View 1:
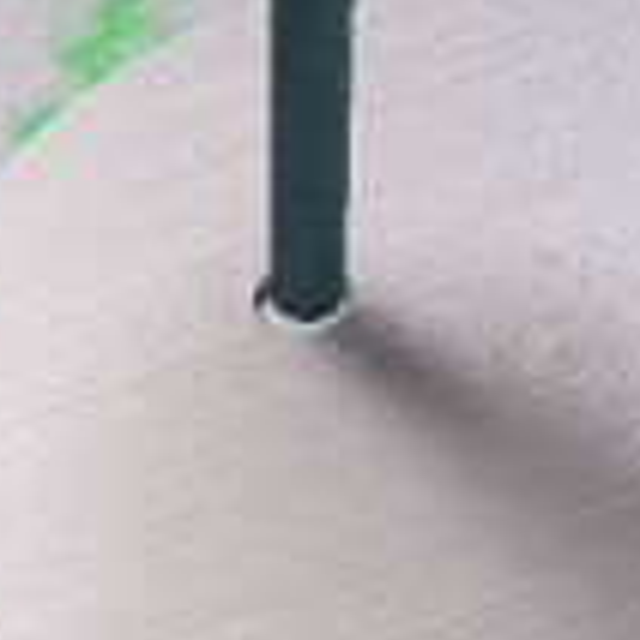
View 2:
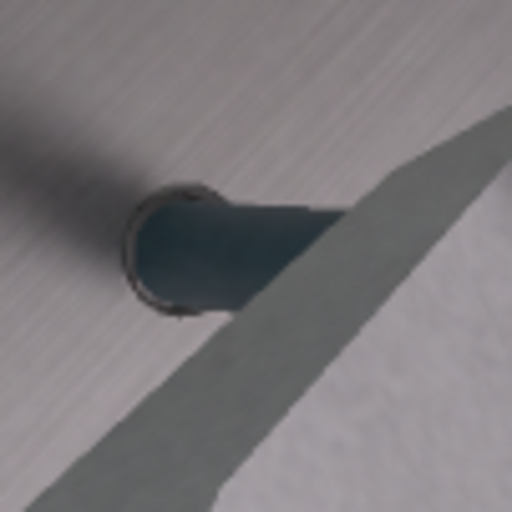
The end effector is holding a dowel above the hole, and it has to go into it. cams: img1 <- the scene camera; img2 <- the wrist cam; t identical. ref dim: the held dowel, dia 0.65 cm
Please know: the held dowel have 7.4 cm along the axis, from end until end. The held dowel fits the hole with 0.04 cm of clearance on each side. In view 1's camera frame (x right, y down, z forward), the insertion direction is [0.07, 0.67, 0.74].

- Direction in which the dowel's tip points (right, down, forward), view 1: [-0.03, 0.64, 0.77]
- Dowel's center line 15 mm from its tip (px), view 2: (286, 263)

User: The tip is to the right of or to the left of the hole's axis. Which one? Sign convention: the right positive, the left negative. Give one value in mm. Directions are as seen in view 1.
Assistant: 0.4
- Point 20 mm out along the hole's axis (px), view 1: (281, 128)
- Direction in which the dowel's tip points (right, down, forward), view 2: [-0.59, -0.01, 0.81]
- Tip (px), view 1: (307, 292)

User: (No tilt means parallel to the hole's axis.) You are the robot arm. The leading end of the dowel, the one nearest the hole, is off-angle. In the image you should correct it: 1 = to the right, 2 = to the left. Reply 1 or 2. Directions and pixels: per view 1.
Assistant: 1
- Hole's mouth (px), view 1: (303, 297)
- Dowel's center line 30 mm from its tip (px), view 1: (310, 43)
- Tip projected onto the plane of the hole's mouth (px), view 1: (307, 296)
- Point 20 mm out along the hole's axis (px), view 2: (358, 266)
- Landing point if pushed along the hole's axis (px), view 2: (180, 253)
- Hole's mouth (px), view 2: (185, 249)
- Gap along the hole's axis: 0.5 mm

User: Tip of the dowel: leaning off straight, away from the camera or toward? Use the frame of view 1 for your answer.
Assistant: Away
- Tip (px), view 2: (184, 253)
